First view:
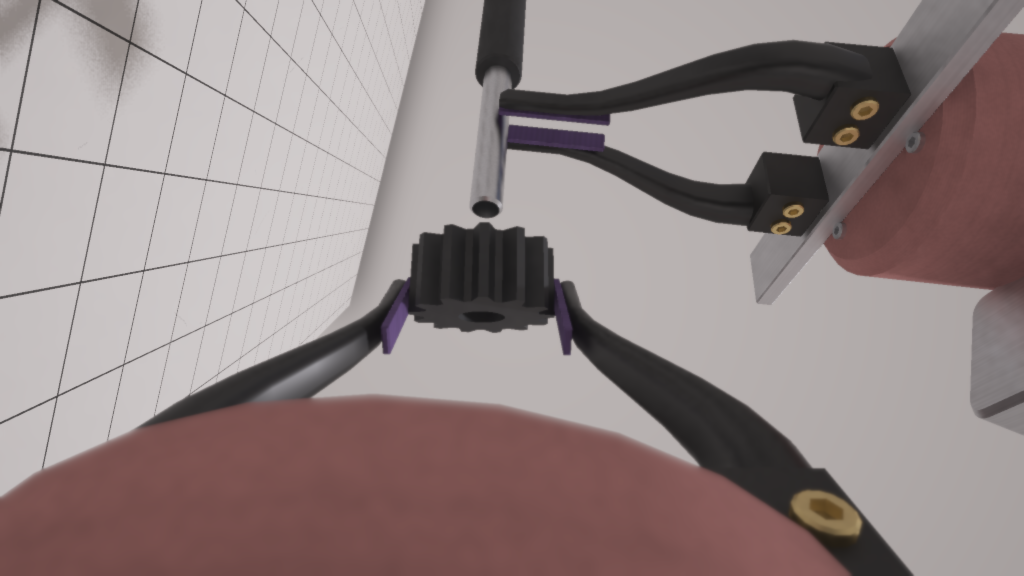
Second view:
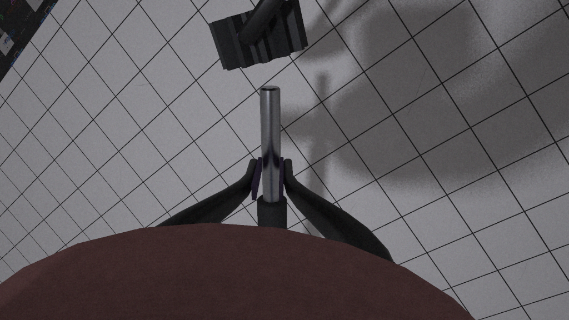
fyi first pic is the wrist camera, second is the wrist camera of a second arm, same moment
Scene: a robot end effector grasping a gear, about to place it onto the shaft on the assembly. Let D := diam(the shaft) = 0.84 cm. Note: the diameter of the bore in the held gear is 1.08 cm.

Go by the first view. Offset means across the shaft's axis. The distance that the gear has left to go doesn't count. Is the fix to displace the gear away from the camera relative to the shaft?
No
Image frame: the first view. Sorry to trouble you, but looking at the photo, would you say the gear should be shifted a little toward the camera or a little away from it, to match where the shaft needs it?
toward
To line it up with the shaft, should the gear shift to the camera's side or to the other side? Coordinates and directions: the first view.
the camera's side
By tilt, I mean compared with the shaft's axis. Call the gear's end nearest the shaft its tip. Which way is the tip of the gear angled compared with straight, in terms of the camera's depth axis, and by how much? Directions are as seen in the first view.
Toward the camera, 14°
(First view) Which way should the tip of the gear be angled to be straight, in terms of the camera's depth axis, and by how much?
Away from the camera, 14°
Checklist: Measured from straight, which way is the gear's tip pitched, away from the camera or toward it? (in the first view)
The tip is pitched 14° toward the camera.
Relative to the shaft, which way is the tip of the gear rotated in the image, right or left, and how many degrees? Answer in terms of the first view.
Left, 4 degrees
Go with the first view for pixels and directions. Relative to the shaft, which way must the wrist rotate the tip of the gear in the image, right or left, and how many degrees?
Right, 4 degrees
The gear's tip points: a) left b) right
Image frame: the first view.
a
